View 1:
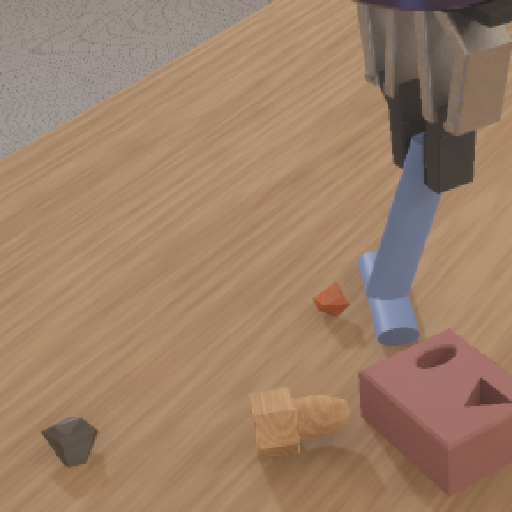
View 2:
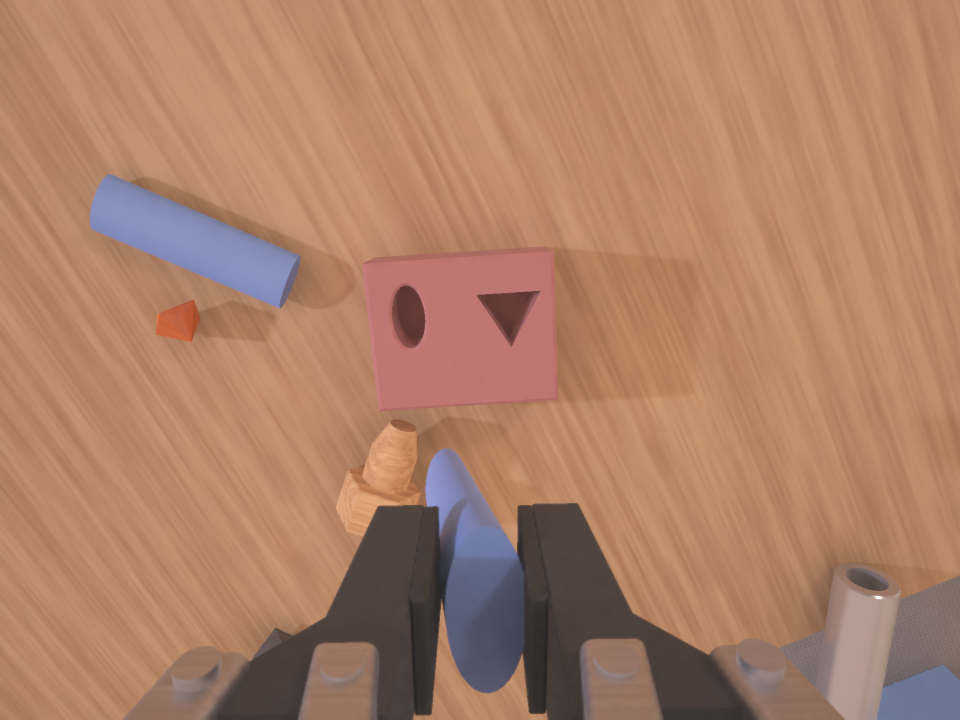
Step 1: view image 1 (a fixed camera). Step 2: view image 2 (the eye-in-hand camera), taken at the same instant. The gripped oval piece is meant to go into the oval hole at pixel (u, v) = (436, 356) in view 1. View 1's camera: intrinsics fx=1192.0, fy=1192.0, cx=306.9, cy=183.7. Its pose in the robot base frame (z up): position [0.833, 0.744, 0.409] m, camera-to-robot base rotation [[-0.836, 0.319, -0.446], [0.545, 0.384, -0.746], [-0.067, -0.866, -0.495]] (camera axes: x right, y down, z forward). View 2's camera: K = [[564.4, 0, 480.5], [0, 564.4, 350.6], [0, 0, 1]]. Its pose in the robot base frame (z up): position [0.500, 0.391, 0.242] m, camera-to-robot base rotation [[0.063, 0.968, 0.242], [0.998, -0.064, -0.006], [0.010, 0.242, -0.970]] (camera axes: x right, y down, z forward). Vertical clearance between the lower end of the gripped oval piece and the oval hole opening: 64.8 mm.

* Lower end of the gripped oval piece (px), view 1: [387, 291]
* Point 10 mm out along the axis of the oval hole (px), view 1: [435, 340]
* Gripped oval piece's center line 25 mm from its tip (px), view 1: [402, 246]
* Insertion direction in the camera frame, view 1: [0.07, 0.87, 0.50]
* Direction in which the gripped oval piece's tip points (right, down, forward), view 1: [-0.23, 0.86, 0.46]
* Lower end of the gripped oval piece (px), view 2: [447, 490]
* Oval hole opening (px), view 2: [408, 317]
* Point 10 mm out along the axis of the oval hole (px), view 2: [405, 322]
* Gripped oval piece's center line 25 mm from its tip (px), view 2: [454, 513]
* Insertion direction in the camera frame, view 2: [-0.01, -0.24, 0.97]
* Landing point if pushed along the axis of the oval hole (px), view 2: [455, 411]
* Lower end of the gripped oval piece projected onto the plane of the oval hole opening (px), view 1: [391, 402]
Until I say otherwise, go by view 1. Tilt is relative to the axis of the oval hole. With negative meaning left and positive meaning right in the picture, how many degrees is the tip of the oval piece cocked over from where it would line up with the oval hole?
-16.9°
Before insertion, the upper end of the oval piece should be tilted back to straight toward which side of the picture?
Left
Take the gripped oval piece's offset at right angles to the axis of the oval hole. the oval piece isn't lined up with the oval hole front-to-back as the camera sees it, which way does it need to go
back, away from the camera
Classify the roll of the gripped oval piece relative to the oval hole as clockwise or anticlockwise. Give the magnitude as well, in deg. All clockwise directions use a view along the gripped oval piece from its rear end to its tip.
3.2 degrees clockwise
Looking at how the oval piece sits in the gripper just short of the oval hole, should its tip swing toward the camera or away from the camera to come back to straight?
Its tip should swing 2.5° away from the camera.
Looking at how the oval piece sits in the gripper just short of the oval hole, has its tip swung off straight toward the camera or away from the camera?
Its tip has swung 2.5° toward the camera.
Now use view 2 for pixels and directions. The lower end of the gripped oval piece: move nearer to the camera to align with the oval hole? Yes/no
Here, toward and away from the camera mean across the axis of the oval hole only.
Yes
